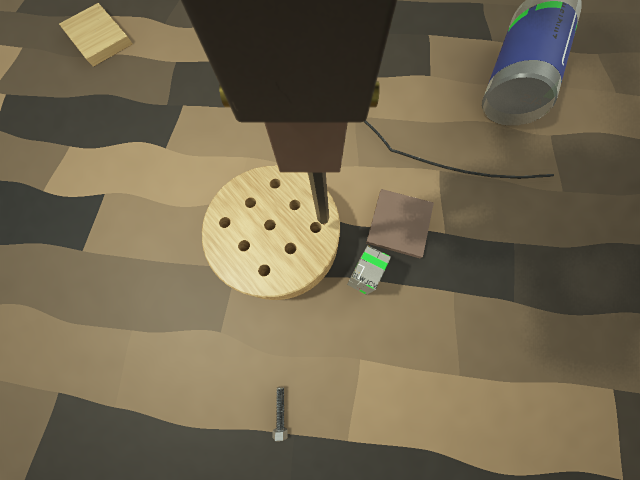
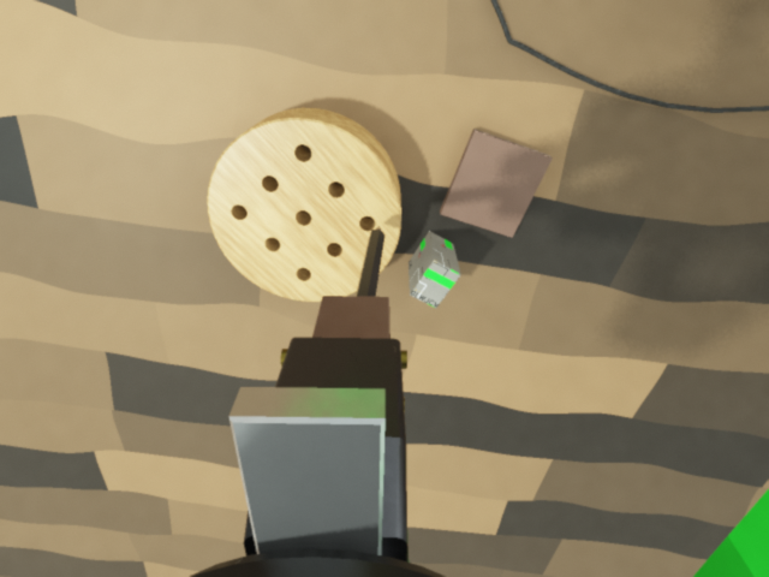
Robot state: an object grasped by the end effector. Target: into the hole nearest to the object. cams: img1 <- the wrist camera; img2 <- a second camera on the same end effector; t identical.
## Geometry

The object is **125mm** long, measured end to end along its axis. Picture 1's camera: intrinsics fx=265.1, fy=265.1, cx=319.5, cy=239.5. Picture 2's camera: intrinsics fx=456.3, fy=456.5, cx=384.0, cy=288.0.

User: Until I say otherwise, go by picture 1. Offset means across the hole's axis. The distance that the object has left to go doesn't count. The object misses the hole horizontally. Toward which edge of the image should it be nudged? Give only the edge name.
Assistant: left
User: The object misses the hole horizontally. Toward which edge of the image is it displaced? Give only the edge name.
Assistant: right
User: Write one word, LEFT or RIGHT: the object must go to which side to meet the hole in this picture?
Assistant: LEFT
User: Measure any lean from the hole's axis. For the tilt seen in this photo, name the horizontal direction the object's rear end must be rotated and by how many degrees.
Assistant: Right, 2°
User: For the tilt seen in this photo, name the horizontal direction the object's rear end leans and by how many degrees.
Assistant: Left, 2°
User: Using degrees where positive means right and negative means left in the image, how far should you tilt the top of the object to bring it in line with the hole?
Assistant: 2°
